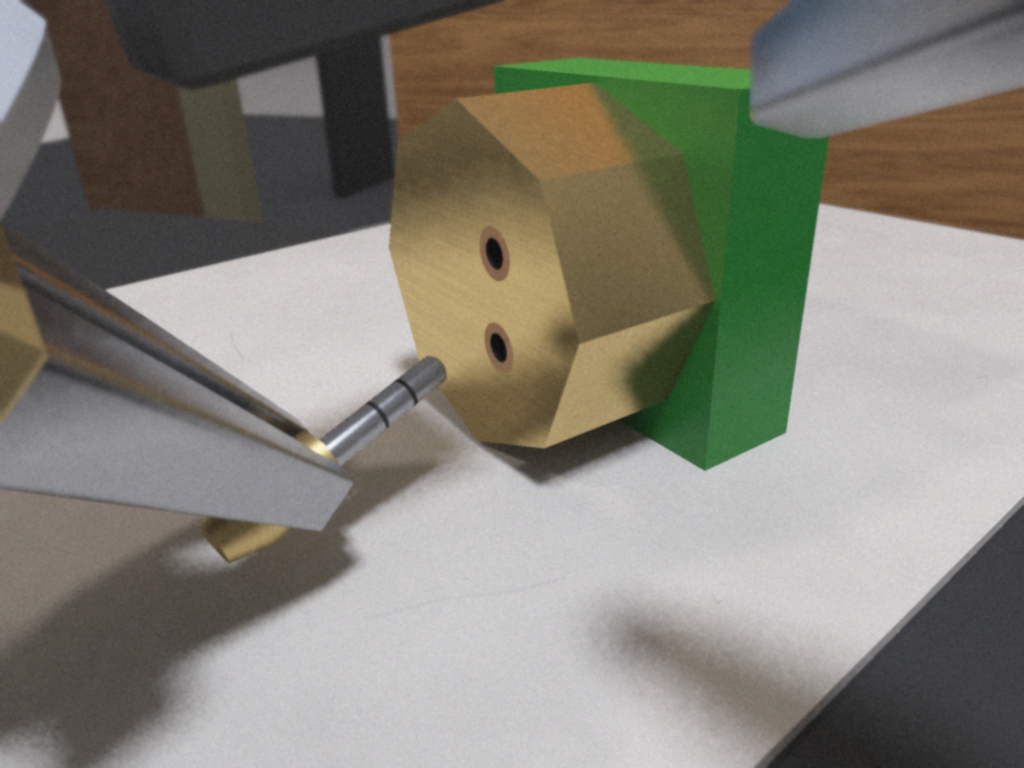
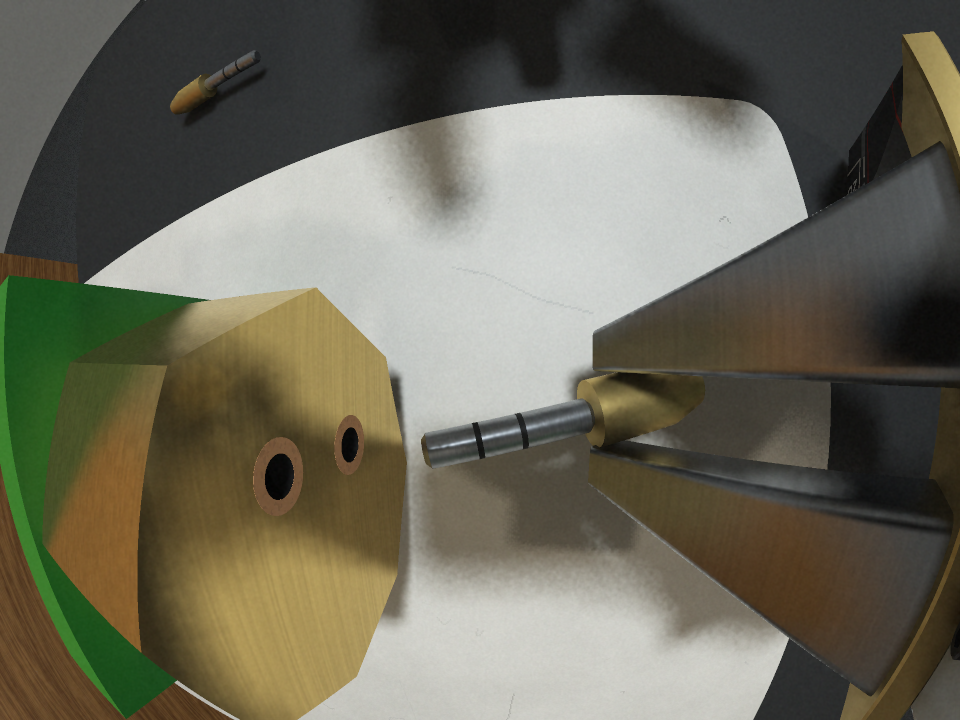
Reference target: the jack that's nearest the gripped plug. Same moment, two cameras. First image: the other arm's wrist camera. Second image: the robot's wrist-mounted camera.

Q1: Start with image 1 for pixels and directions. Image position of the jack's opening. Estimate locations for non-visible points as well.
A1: (498, 347)
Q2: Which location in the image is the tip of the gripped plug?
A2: (438, 365)
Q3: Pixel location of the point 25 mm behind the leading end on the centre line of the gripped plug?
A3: (344, 441)
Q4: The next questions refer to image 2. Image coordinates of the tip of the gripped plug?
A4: (423, 451)
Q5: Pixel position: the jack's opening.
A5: (350, 444)
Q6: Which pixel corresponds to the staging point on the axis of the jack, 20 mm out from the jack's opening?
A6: (455, 453)
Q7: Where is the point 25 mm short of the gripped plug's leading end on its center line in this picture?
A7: (564, 420)
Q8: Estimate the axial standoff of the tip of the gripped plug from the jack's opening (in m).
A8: 0.014
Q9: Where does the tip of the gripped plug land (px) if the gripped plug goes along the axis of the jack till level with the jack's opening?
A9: (350, 445)
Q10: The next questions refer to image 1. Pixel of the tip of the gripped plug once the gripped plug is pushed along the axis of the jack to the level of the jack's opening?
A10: (498, 347)
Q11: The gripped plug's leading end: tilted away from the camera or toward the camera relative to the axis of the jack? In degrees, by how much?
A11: 2.7° away
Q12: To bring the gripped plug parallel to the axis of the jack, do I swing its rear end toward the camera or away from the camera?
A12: away
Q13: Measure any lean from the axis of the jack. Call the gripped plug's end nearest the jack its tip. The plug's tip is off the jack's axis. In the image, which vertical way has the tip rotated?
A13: Up
